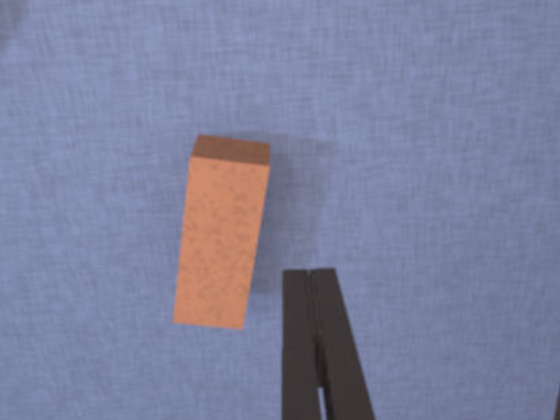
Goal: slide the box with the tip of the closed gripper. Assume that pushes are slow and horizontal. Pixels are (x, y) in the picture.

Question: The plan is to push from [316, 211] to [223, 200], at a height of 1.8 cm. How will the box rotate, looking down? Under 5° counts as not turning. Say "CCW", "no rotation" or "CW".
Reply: CCW
